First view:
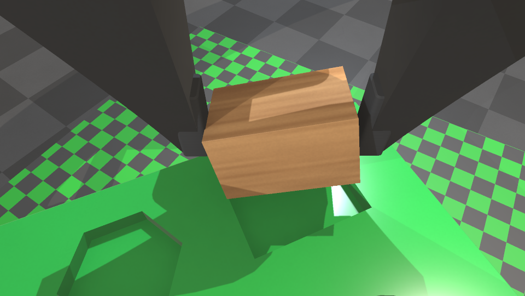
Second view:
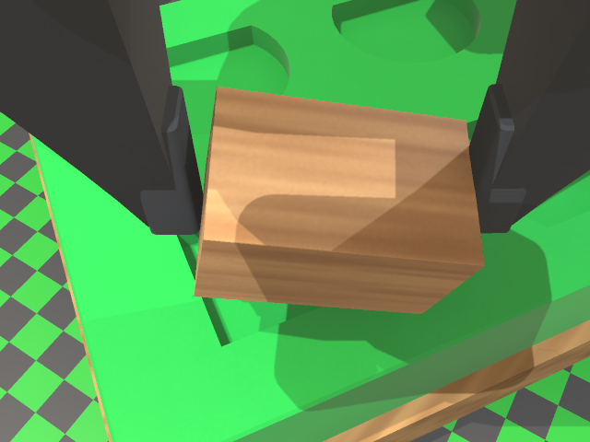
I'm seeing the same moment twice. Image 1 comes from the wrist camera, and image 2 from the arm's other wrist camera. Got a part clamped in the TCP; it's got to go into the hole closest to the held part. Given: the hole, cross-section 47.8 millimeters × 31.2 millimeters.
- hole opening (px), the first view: (296, 196)
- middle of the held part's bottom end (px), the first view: (290, 161)
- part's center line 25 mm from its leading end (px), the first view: (277, 106)
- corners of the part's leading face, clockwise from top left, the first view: (233, 144), (346, 127), (360, 183), (227, 199)
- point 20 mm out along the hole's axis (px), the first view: (300, 168)
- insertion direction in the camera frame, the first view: [0.01, 0.60, 0.80]
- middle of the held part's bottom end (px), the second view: (311, 238)
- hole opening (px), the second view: (297, 248)
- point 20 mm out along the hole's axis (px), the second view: (297, 193)
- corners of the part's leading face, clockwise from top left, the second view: (205, 166), (411, 189), (421, 314), (193, 296)
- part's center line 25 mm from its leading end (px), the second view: (344, 179)
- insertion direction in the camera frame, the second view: [0.00, 0.59, 0.81]
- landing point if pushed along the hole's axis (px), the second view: (310, 274)
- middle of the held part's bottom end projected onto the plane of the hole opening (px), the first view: (288, 181)
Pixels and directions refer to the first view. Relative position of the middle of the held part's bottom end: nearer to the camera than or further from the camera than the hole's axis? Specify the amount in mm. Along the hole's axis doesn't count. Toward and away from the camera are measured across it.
further, 6 mm
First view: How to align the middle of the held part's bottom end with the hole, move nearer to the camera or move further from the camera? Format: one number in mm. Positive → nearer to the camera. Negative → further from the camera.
6
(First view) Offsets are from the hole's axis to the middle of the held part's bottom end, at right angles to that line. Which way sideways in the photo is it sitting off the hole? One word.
left
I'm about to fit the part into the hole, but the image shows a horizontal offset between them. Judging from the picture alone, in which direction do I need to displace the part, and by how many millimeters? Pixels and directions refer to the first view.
Right, 4 mm.
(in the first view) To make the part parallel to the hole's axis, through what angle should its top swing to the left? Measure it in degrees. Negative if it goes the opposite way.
-13
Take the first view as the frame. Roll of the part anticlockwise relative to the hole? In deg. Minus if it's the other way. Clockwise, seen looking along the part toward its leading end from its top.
-24
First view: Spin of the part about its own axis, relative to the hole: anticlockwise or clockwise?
clockwise
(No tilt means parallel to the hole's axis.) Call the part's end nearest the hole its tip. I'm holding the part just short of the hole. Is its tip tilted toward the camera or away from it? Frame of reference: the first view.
Toward the camera.
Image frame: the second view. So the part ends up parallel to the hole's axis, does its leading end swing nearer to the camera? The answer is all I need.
yes
